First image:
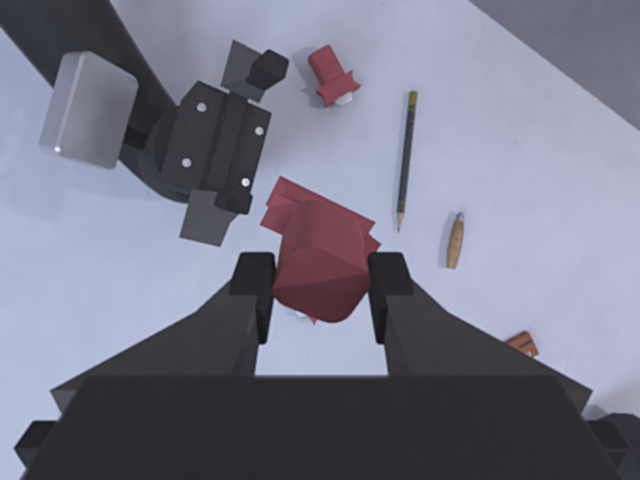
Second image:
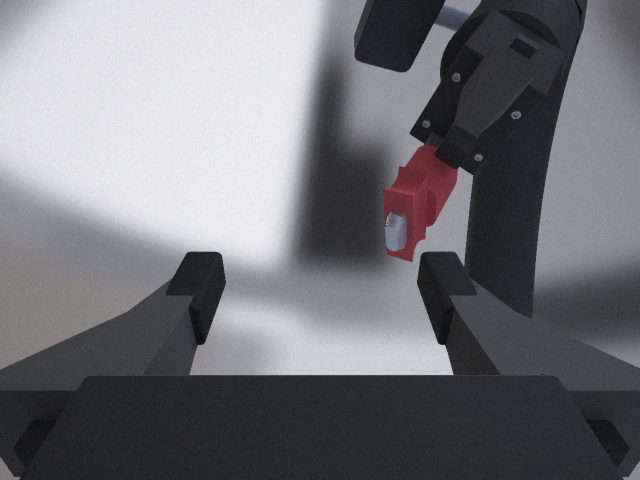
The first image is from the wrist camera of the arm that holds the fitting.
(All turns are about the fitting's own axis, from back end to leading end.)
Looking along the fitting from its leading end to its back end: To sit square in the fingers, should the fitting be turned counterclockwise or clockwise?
clockwise

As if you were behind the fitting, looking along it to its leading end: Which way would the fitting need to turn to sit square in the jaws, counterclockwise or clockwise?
counterclockwise

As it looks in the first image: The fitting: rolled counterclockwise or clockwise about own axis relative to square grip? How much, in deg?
clockwise, 28 degrees

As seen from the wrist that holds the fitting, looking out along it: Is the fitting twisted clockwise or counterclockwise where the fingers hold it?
clockwise
